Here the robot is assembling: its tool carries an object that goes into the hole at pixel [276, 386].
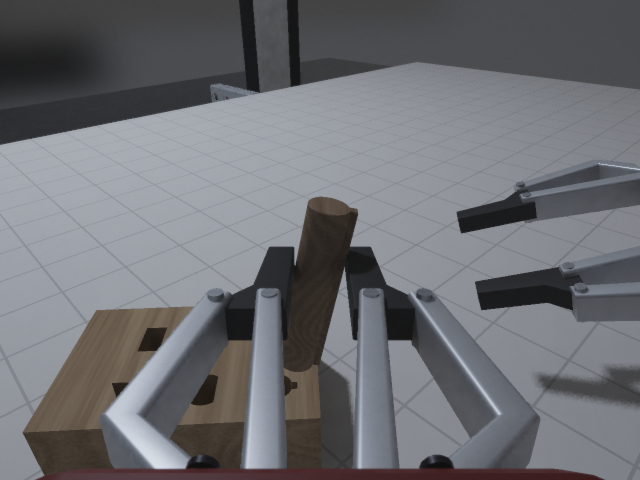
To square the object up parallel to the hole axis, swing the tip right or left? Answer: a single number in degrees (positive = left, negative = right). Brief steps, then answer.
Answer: Tip at (295, 359)
50 mm back along its center line: (318, 253)
If it were straight, that would be at (289, 253)
The difference has a component of 29.4 px right
At about 2.84 px/mm, that's 29.4 / 2.84 = 10.4 mm
Its top leans asin(10.4 / 50) = 12° that way, so its tip points left
So: -12
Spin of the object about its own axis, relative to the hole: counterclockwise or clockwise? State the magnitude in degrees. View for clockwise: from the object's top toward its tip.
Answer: 3 degrees clockwise
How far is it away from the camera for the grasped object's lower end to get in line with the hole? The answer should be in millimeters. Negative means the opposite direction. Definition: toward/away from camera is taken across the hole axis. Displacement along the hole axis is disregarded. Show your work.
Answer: Tip at (295, 359), hole at (276, 386)
Gap along the axis ≈ 37.0 mm
Pushed straight in, it lands at (298, 420)
Its miss has a component of 36.8 px toward the camera
Scale that way ≈ 1.73 px/mm
Offset = 36.8 / 1.73 = 21.3 mm
So: +21.3
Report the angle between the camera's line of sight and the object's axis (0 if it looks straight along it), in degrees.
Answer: 48
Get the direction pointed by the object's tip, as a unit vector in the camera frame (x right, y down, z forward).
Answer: [-0.19, 0.87, 0.46]
